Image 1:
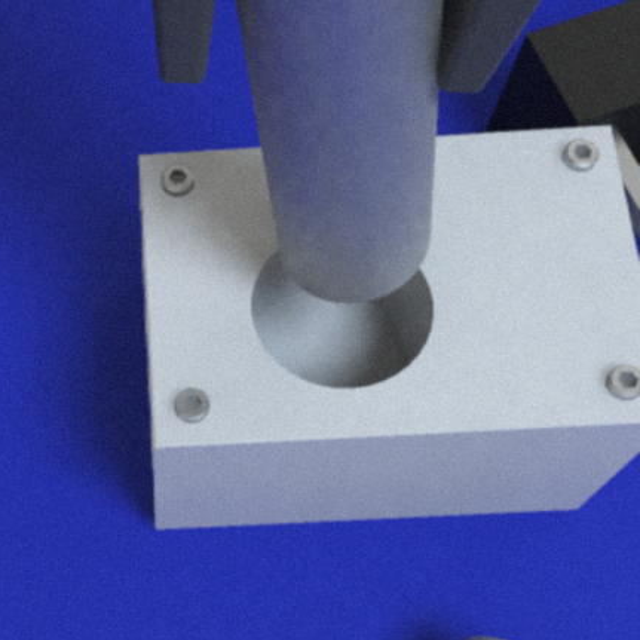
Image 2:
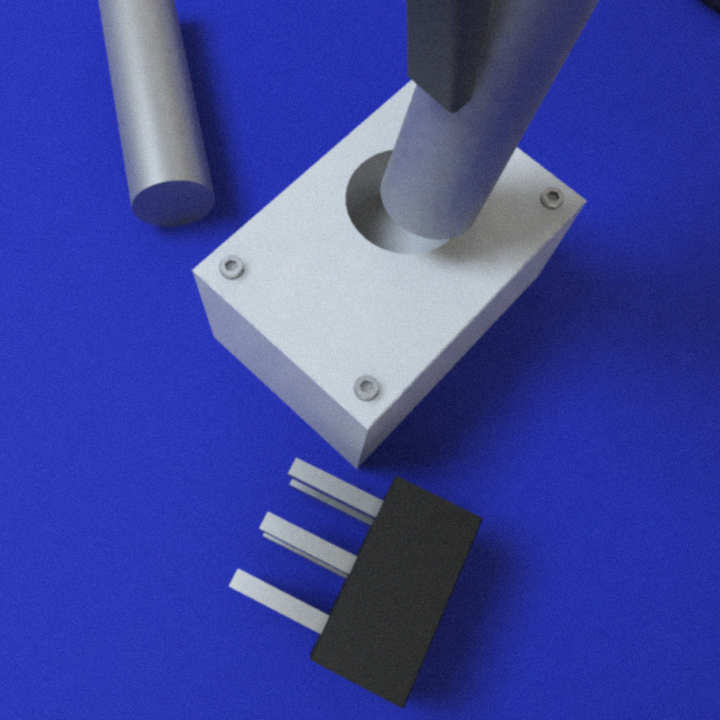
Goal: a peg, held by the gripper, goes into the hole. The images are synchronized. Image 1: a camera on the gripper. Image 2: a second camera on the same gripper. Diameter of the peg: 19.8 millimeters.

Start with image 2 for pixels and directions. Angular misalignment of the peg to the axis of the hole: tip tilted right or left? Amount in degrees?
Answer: Left, 6°
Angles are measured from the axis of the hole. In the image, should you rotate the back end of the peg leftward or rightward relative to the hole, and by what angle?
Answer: Leftward, 6°
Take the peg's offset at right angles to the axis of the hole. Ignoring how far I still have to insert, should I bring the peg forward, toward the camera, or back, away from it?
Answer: I should bring it back.
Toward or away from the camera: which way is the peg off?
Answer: Toward the camera
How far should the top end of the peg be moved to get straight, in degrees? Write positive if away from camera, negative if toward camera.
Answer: -9°
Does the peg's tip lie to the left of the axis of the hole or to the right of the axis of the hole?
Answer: Right
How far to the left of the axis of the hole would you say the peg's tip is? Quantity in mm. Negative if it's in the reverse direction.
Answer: -5
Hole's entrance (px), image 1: (341, 306)
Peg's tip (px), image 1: (353, 237)
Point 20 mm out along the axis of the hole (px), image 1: (366, 223)
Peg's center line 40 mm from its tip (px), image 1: (339, 13)
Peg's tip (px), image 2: (429, 197)
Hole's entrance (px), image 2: (405, 200)
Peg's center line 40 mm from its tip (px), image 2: (508, 24)
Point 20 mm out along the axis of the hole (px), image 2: (419, 140)
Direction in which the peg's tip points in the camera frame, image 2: [-0.20, 0.45, 0.87]
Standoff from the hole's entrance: 8 mm
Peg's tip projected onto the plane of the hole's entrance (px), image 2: (423, 219)
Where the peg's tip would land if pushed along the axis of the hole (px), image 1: (344, 270)
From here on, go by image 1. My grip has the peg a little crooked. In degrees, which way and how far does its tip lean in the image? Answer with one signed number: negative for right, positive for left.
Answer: -11°
